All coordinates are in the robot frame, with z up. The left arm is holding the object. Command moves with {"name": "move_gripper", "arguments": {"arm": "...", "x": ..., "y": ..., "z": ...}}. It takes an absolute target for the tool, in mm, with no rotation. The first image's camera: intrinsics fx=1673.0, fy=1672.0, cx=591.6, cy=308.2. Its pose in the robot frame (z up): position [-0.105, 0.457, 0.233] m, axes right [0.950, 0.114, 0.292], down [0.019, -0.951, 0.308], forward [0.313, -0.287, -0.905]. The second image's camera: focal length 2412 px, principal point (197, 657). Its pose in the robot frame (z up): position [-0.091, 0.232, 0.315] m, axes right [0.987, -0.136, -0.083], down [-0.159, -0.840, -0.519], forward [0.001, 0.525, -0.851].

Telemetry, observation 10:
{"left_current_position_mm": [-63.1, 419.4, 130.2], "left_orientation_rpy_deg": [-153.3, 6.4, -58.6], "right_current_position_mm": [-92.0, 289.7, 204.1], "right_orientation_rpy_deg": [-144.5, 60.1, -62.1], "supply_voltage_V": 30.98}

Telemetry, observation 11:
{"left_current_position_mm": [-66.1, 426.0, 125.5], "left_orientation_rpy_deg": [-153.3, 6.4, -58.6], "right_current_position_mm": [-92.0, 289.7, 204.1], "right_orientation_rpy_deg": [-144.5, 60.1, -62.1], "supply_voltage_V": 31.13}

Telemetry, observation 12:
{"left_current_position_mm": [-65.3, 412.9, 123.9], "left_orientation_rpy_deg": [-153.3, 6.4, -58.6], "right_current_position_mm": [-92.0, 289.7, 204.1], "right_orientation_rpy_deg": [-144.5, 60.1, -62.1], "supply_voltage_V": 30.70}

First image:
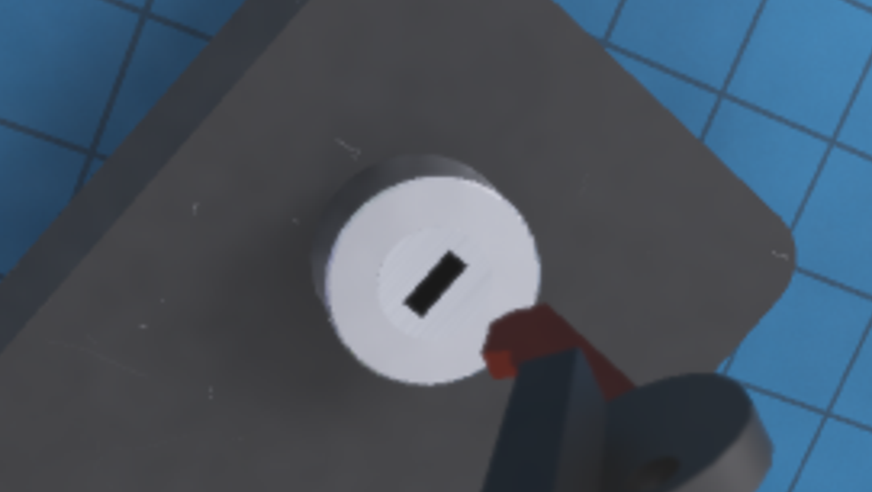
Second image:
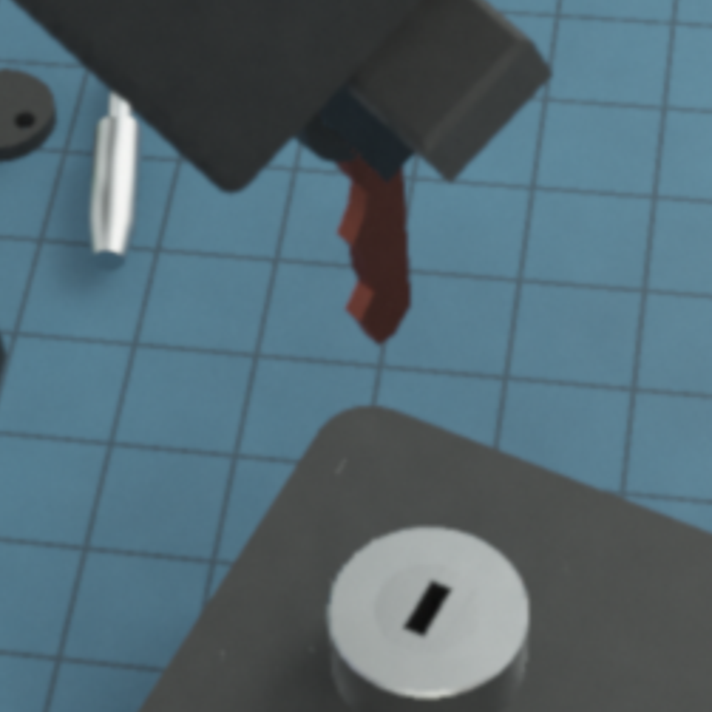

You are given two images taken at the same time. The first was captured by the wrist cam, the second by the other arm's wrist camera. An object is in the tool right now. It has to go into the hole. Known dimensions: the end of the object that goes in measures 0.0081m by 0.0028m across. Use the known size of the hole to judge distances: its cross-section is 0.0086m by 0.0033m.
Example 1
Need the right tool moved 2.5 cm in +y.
{"name": "move_gripper", "arguments": {"arm": "right", "x": -92.0, "y": 314.7, "z": 204.1}}
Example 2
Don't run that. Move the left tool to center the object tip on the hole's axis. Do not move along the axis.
{"name": "move_gripper", "arguments": {"arm": "left", "x": -61.4, "y": 403.2, "z": 123.9}}
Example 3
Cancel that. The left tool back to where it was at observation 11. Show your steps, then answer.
Now at [-65.3, 412.9, 123.9]
Move by [-0.8, 13.1, 1.6]
x: -65.3 - 0.8 = -66.1
y: 412.9 + 13.1 = 426.0
z: 123.9 + 1.6 = 125.5
Answer: {"name": "move_gripper", "arguments": {"arm": "left", "x": -66.1, "y": 426.0, "z": 125.5}}
